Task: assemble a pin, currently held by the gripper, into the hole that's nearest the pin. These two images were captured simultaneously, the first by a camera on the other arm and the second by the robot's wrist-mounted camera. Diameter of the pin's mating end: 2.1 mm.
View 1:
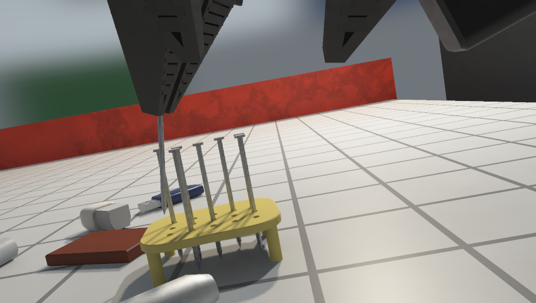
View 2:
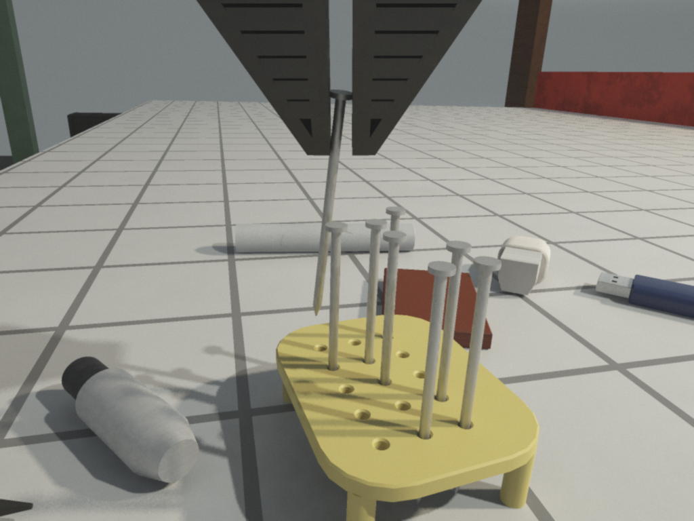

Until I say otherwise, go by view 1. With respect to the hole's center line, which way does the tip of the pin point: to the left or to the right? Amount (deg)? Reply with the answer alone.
Left, 9 deg

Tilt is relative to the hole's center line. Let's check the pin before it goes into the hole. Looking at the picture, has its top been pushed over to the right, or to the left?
Right

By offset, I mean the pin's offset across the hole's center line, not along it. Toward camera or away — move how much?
1.3 mm away from the camera.

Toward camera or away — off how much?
1.3 mm toward the camera.
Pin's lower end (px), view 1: (164, 214)
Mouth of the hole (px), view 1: (169, 234)
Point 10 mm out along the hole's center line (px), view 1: (164, 210)
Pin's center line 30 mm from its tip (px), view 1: (161, 138)
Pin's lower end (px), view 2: (316, 315)
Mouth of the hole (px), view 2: (320, 347)
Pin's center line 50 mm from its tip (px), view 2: (341, 95)
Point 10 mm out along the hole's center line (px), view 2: (321, 310)
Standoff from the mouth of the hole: 8.8 mm
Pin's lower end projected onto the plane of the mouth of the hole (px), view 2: (315, 348)
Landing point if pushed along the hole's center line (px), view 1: (169, 235)

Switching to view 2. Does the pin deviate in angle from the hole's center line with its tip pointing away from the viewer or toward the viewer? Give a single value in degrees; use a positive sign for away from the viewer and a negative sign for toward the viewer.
8

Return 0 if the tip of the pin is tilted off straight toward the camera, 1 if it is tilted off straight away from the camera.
1

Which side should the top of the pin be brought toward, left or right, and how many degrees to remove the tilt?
Left, 5°

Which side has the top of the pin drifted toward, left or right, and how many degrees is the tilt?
Right, 5°
